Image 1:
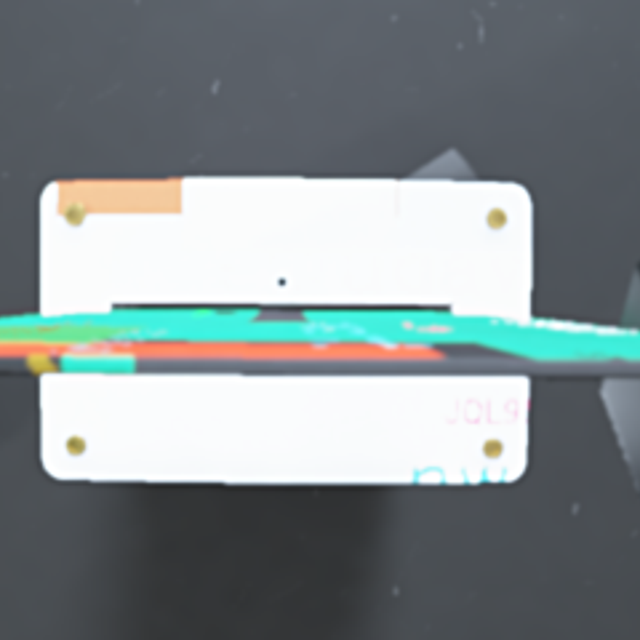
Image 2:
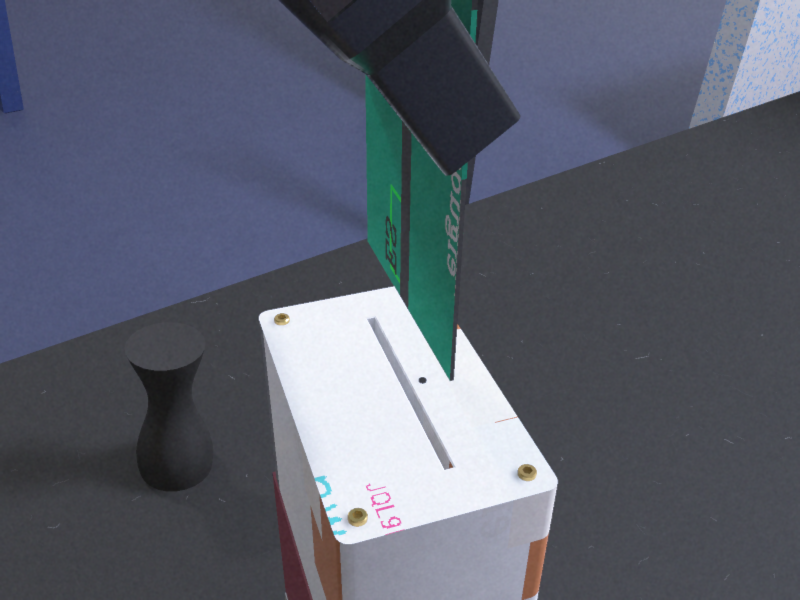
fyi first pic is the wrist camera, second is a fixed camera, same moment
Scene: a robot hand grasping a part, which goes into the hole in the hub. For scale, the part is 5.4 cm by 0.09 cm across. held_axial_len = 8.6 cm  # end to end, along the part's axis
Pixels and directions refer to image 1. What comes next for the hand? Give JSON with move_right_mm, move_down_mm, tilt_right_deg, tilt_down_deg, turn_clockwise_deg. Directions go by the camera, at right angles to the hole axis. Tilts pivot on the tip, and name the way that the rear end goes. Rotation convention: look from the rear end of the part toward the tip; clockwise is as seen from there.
{"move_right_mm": 0.0, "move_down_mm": -0.3, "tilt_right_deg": 0, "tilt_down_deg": 0, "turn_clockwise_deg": 0}
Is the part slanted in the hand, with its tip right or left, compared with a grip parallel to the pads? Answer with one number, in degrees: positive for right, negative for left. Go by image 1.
0
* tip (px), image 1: (281,314)
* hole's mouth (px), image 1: (281,308)
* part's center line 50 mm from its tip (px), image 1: (280,330)
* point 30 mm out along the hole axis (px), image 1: (281,313)
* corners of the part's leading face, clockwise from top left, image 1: (92,310), (471,313), (471,319), (92,317)
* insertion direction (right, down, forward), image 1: [0.02, -0.06, 1.00]
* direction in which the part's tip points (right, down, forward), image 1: [0.02, -0.06, 1.00]
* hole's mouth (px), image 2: (405,384)
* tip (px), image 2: (406,303)
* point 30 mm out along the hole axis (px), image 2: (407,280)
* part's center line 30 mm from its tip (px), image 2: (408,182)
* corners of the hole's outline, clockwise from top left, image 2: (367,318), (374,317), (453,465), (443,468)
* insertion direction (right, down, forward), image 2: [-0.01, 0.81, 0.59]
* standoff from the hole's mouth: 23.8 mm
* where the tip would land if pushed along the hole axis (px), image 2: (404,384)
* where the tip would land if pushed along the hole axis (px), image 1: (281,310)
